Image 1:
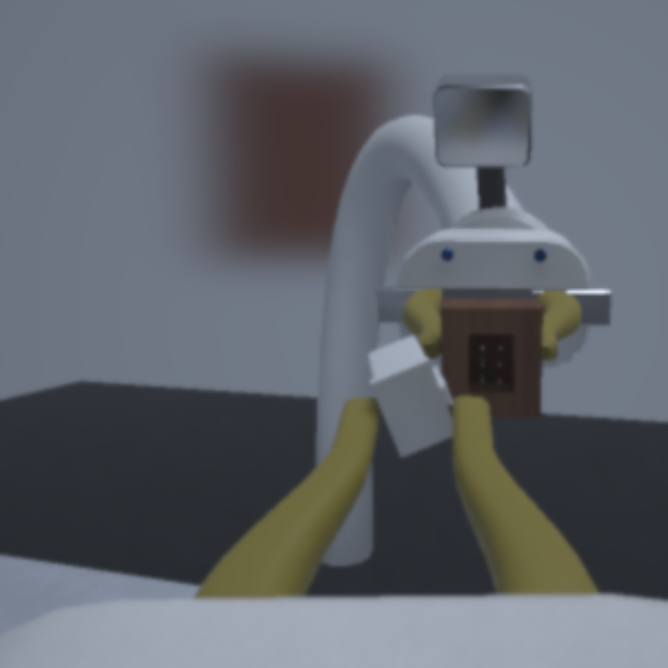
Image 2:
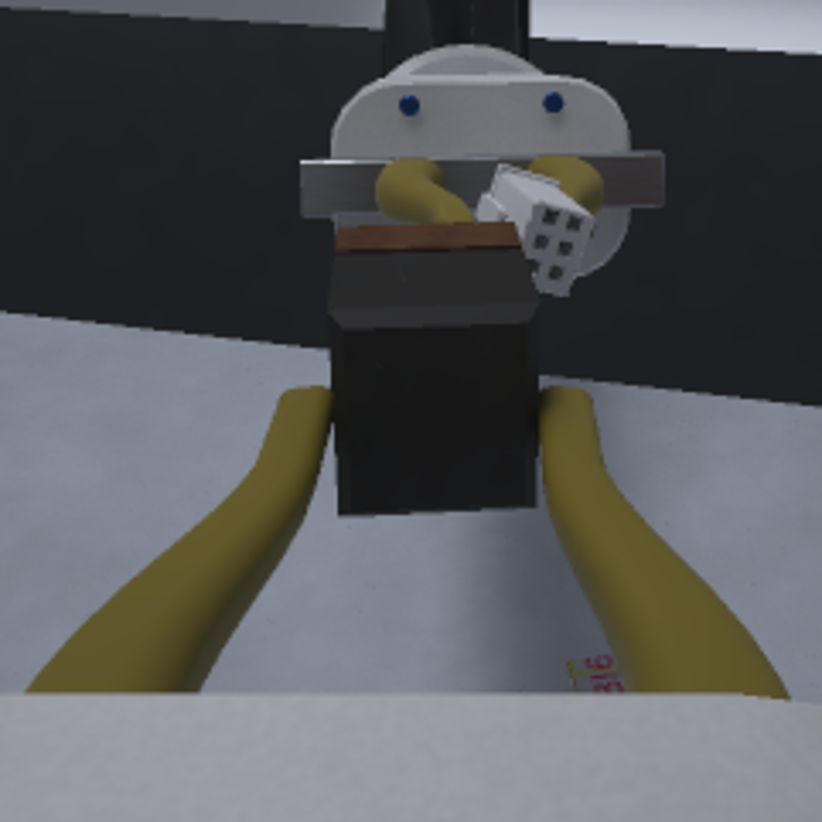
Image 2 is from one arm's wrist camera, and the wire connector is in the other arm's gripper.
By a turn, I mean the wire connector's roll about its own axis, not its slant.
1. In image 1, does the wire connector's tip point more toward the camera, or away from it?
away
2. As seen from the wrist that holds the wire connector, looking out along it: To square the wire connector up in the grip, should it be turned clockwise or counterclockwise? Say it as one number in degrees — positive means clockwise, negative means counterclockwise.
20
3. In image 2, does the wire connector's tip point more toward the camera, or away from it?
toward
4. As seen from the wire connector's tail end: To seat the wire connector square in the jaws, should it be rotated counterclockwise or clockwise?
clockwise
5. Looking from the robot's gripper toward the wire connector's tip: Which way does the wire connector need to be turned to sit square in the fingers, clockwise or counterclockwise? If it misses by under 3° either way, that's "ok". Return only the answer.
clockwise
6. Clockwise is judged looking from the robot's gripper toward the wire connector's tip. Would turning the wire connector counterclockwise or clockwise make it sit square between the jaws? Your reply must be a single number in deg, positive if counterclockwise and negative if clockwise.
-20
